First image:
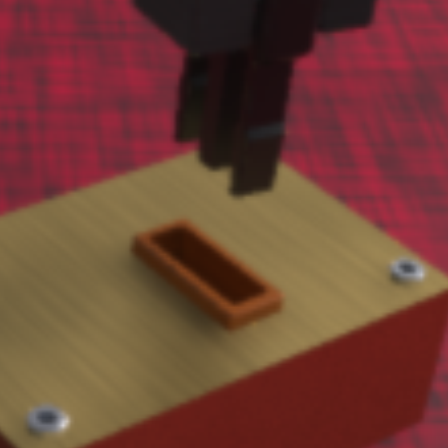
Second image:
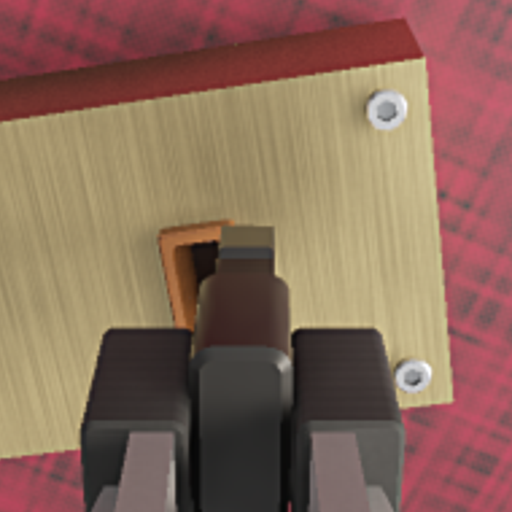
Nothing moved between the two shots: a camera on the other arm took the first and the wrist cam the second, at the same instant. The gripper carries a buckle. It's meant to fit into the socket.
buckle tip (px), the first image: (222, 163)
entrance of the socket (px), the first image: (207, 263)
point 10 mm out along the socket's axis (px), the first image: (215, 206)
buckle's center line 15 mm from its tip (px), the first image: (235, 72)
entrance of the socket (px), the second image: (208, 311)
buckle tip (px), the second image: (247, 292)
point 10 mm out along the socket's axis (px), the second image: (205, 341)
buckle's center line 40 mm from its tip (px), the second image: (240, 450)
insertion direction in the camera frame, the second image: [0.02, -0.48, 0.88]
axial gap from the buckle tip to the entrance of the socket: 12 mm
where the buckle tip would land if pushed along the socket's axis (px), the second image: (249, 259)
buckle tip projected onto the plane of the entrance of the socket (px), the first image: (212, 228)
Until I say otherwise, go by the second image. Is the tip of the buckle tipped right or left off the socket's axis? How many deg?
0°
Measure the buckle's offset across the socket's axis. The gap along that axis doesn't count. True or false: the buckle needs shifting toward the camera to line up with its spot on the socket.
False
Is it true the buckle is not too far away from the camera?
Yes
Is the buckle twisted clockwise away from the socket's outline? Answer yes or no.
Yes
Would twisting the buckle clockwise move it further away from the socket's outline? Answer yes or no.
Yes
